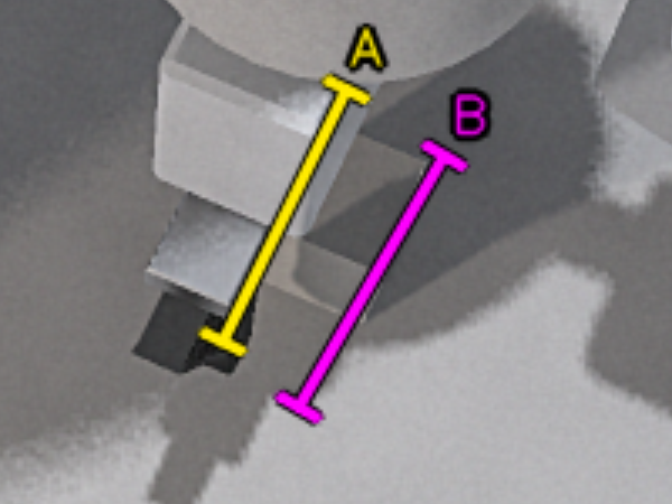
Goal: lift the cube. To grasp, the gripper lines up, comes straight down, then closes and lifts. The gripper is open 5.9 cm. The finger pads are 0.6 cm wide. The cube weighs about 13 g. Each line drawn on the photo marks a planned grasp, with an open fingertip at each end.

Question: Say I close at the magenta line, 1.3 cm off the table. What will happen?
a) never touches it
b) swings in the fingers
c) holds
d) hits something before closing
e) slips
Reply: c
